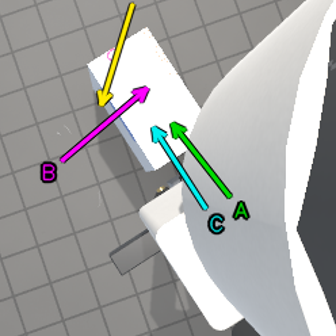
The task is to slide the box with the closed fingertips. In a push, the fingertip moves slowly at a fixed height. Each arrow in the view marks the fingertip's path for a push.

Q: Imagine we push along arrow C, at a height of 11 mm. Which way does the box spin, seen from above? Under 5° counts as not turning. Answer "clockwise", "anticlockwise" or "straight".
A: straight
